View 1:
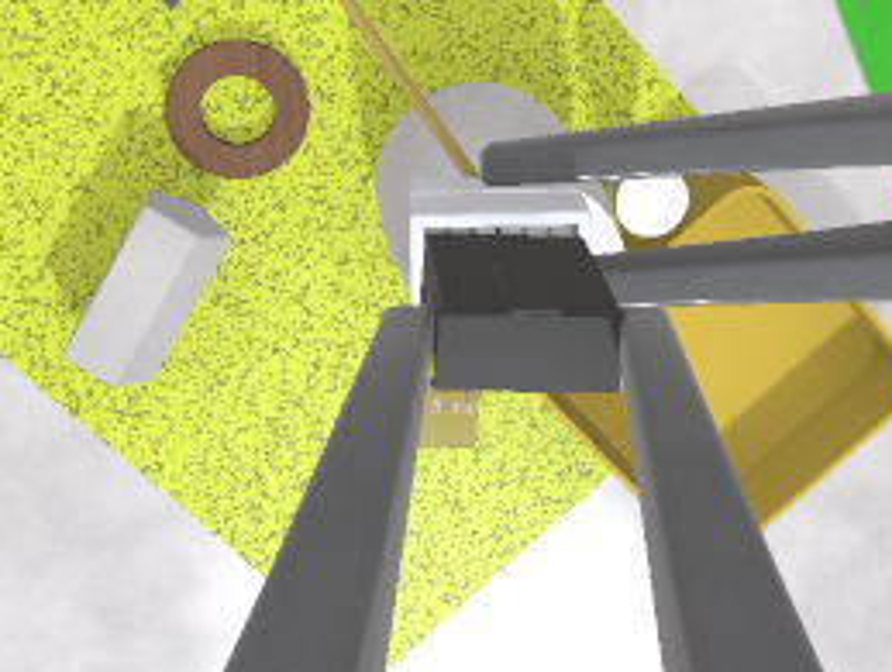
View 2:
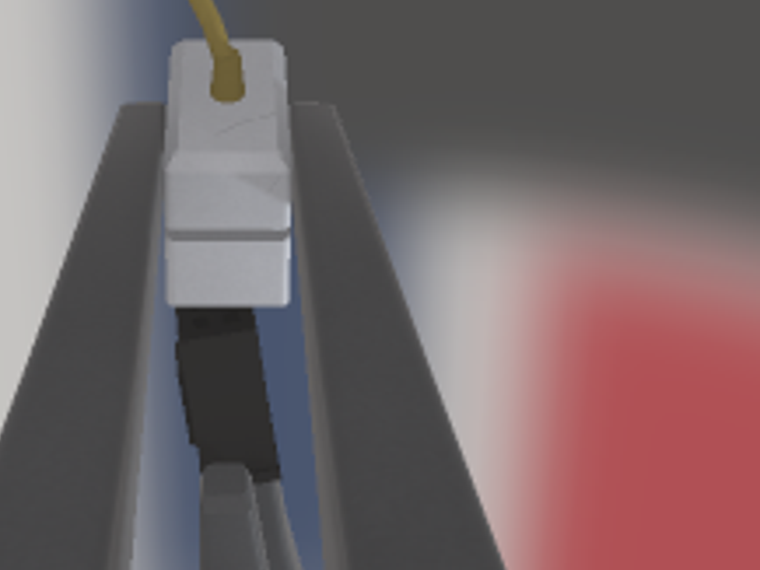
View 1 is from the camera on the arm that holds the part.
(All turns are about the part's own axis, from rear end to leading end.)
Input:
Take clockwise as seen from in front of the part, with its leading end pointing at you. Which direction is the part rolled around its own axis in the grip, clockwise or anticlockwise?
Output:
anticlockwise
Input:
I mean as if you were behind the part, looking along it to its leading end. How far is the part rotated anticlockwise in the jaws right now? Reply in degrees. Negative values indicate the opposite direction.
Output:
-7
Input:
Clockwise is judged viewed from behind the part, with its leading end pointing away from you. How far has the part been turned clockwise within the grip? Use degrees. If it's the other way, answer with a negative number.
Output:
7
